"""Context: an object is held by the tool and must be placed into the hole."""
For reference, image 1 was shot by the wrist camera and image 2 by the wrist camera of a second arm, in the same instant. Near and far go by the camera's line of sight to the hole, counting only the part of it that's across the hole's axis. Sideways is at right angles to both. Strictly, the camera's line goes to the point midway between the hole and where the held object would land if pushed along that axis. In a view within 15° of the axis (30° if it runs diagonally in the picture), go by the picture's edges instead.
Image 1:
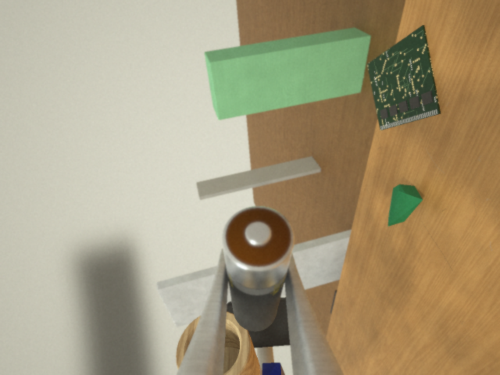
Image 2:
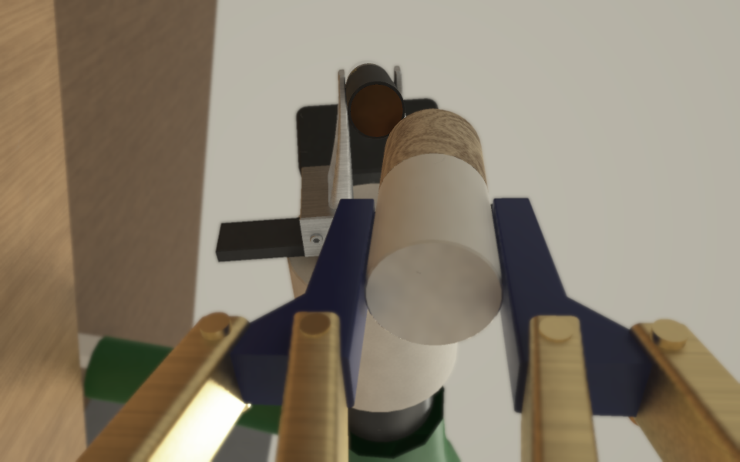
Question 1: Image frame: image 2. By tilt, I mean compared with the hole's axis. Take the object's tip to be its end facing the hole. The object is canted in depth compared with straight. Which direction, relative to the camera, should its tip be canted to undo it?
Away from the camera
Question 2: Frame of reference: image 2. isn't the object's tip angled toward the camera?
yes
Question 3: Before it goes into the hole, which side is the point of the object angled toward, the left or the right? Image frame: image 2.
It's angled toward the right.
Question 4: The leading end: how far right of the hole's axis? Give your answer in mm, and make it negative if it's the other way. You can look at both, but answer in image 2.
-15
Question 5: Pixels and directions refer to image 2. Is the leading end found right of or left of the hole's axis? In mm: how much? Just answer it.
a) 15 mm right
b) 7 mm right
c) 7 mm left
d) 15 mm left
d
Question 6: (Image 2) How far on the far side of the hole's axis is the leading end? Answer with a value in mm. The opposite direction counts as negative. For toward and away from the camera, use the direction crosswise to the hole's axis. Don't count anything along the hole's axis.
-9
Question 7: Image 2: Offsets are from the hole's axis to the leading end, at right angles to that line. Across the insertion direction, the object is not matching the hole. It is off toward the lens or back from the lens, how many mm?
Toward the lens, 9 mm.
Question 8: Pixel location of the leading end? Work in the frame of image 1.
(254, 308)
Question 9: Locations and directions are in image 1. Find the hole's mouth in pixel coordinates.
(212, 346)
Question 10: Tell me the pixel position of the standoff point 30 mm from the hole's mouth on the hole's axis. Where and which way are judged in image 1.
(185, 297)
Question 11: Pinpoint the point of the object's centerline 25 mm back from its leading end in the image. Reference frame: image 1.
(256, 280)
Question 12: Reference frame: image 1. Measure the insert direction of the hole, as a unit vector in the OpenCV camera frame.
[0.15, 0.75, 0.65]
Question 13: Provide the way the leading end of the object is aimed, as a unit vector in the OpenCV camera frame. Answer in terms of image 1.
[0.00, 0.60, 0.80]
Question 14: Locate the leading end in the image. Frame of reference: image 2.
(376, 111)
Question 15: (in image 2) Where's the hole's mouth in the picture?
(432, 153)
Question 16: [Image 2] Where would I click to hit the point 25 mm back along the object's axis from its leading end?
(371, 94)
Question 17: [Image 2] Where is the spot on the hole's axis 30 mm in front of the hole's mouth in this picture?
(432, 106)
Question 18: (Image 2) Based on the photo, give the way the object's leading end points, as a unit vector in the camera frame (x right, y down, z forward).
[0.05, 0.38, -0.92]
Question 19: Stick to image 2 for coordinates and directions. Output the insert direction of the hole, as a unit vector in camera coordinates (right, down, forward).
[-0.09, 0.57, -0.82]
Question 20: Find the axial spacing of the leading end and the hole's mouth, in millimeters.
3
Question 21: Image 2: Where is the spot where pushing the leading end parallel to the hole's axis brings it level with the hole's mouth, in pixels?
(375, 116)
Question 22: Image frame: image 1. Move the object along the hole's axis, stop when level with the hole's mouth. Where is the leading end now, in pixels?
(256, 312)
